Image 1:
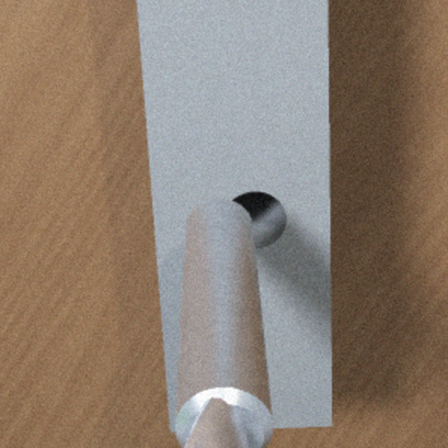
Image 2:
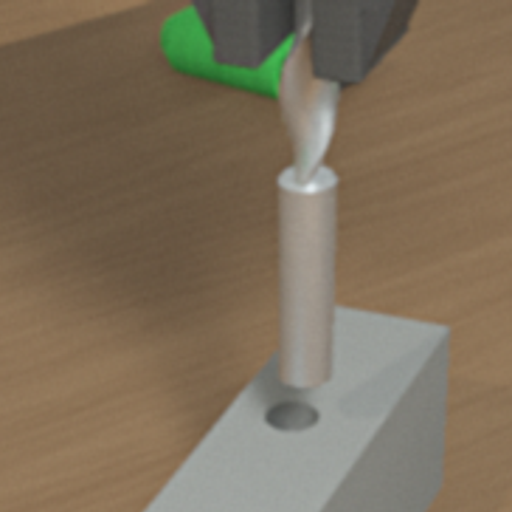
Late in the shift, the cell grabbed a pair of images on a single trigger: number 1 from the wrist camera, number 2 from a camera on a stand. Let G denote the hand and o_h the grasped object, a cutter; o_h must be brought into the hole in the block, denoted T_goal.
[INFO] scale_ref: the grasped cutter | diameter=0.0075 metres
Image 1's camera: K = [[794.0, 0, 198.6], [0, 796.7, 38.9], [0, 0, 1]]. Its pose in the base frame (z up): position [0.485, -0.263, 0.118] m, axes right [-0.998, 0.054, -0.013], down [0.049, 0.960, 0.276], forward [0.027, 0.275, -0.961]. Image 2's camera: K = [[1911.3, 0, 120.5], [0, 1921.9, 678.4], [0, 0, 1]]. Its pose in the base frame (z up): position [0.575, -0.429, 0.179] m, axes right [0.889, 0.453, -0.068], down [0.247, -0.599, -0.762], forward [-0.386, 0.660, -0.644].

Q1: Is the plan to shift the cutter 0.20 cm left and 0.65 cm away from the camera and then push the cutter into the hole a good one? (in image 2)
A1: Not yet. Swing the cutter's back end 2.0° towards the camera, pivoting on its leading end. Then make that move, and slide it straight in.
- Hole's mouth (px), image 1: [255, 220]
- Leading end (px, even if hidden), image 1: [219, 225]
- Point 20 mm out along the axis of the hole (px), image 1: [265, 318]
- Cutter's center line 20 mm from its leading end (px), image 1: [222, 348]
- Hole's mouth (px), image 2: [291, 416]
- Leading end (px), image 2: [305, 378]
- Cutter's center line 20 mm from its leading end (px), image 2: [306, 243]
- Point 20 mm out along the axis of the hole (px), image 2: [290, 291]
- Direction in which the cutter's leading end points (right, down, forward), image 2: [0.05, 0.78, 0.62]
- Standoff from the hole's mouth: 1.02 cm
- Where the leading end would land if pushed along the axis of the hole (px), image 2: [305, 441]
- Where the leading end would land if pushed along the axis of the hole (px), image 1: [218, 183]
